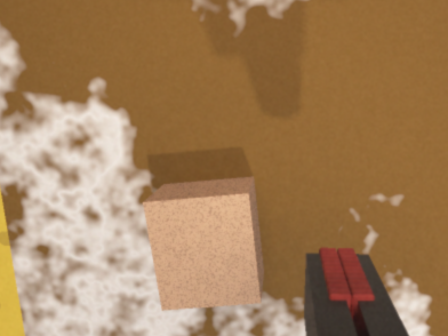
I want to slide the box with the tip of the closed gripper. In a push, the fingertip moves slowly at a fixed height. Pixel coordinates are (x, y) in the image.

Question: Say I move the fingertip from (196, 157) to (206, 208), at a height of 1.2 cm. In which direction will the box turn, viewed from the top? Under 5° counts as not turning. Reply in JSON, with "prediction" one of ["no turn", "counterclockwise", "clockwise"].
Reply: {"prediction": "no turn"}
